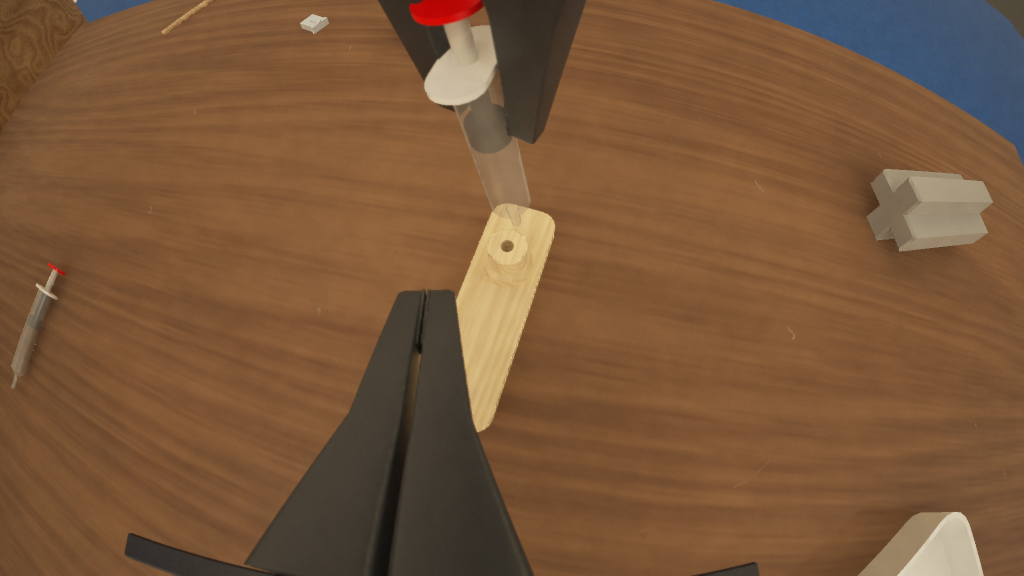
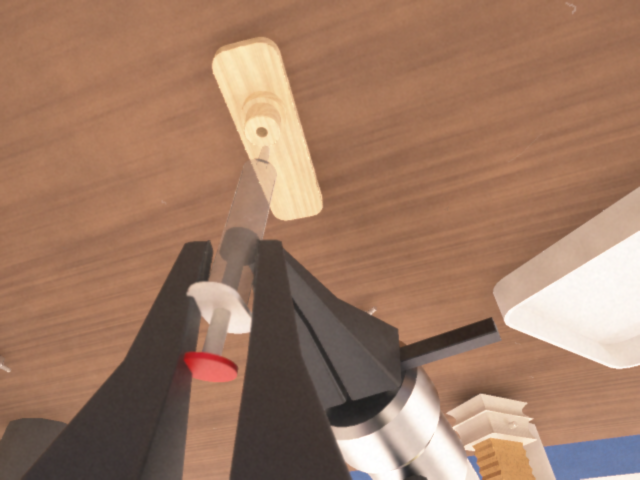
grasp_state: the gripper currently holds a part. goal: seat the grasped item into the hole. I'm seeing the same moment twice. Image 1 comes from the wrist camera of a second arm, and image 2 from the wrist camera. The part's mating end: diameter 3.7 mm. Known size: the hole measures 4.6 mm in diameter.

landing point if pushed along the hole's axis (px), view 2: [268, 127]
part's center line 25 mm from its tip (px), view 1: [502, 175]
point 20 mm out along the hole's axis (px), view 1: [505, 214]
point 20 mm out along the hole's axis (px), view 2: [258, 163]
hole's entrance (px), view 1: [507, 246]
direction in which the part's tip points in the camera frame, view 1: [0.14, 0.37, 0.92]
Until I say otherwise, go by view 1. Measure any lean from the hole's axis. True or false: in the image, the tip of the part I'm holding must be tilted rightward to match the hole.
False
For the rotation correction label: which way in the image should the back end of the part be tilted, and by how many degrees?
Right, 8°
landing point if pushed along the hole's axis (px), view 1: [517, 244]
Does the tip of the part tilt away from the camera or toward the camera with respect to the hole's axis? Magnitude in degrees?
0°
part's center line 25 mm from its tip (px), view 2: [252, 199]
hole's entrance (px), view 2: [261, 132]
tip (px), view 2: [266, 149]
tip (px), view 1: [516, 222]
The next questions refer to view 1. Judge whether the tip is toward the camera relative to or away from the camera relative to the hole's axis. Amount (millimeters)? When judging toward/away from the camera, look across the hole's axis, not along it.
0.4 mm away
